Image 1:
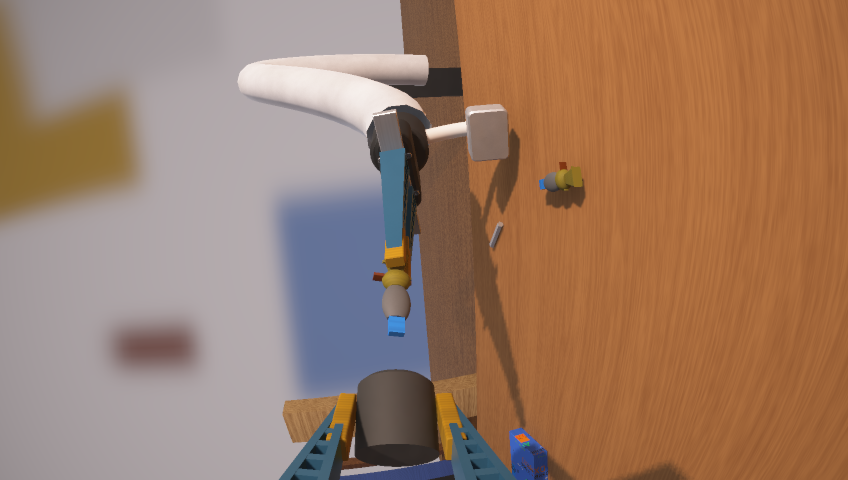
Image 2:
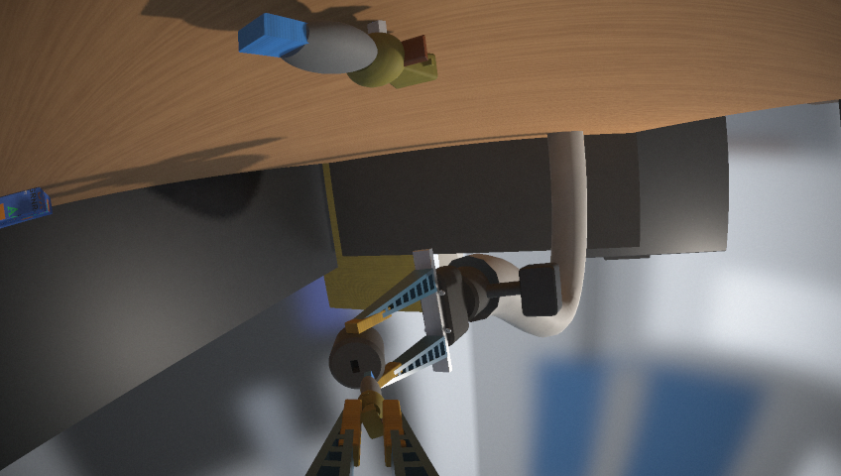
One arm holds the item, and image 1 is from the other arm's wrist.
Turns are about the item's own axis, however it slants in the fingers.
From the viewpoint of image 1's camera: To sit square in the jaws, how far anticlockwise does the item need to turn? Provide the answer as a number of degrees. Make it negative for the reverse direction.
22
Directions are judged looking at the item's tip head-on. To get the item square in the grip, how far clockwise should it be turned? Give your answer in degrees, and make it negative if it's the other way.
-22
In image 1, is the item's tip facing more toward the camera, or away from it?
toward
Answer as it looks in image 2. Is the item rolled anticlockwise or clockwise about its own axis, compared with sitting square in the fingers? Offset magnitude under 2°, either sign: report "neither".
anticlockwise
